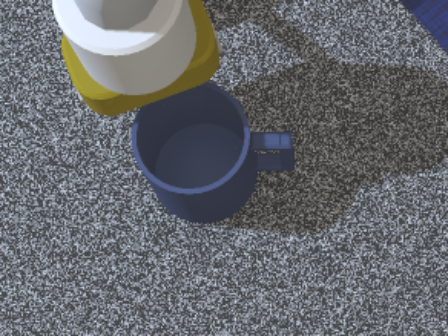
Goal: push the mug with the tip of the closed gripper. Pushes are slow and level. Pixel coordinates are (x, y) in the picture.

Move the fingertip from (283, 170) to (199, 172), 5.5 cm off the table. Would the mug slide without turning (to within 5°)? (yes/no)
no
